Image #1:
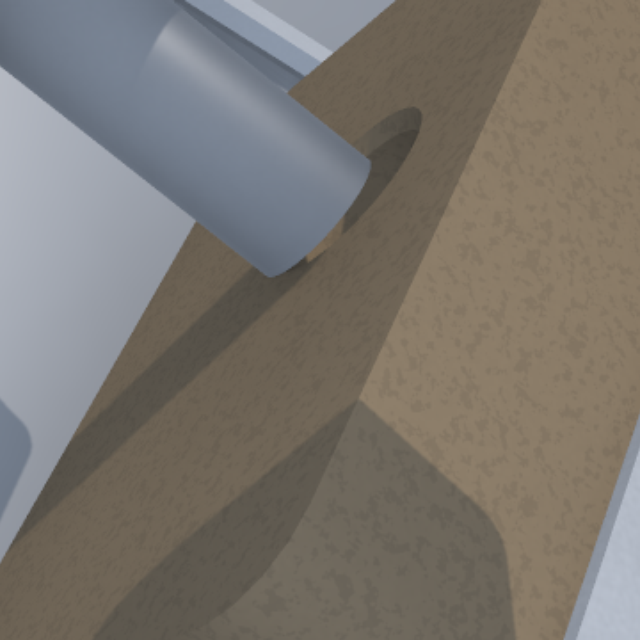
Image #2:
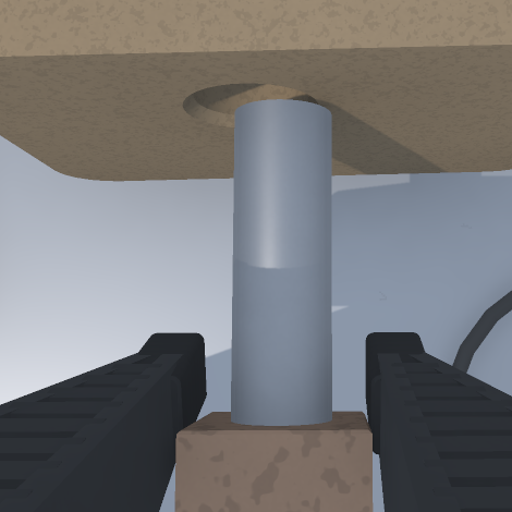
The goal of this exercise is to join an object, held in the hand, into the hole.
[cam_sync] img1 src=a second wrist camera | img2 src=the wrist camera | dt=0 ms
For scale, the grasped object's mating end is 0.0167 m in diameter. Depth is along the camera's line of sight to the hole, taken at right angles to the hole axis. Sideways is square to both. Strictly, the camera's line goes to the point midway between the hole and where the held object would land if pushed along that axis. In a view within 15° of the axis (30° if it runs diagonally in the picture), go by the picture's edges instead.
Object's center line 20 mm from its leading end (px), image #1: (180, 109)
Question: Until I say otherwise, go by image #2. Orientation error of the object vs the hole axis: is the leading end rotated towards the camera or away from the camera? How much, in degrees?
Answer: 1° towards
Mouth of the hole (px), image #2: (251, 108)
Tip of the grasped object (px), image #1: (316, 218)
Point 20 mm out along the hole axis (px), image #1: (209, 84)
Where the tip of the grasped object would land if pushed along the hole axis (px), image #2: (283, 107)
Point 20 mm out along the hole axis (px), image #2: (253, 222)
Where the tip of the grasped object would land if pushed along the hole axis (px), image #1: (324, 225)
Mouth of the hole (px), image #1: (343, 190)
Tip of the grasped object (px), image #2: (283, 115)
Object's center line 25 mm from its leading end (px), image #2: (282, 258)
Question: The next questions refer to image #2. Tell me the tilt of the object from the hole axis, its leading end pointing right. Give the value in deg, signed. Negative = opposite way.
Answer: 1
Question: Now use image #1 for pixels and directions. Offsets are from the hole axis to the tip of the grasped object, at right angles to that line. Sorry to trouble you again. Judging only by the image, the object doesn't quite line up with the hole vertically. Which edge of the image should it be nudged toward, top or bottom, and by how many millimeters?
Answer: Top, 4.2 mm
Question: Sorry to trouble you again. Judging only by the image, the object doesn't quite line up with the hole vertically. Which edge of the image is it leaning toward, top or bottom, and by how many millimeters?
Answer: Bottom, 4.2 mm
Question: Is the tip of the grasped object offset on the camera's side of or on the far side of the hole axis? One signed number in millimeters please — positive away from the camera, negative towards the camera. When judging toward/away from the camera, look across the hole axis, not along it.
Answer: -3.5
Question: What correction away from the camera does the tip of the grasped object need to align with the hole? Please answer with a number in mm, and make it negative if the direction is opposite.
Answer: 3.5
